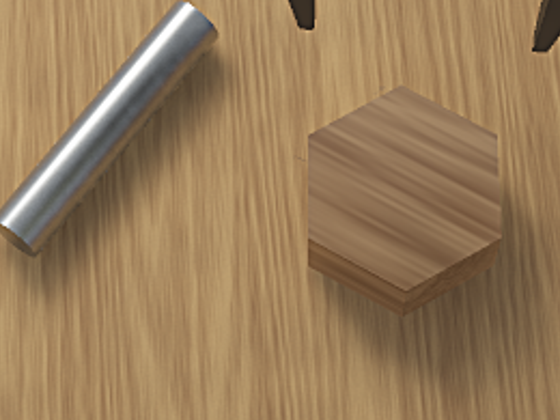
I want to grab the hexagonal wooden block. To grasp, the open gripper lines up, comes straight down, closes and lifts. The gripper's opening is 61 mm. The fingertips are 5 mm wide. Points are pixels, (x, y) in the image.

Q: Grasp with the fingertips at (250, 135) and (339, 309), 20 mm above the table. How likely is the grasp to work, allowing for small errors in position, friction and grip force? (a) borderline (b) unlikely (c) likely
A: b
